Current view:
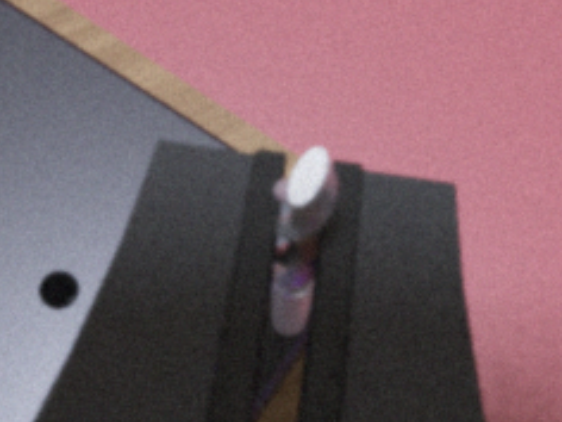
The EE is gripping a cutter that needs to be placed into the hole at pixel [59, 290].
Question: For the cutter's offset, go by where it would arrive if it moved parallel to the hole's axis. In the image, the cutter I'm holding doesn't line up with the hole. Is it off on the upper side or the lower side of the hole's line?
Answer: lower
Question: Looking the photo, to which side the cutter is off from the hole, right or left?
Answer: Right
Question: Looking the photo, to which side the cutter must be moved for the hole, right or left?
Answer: Left
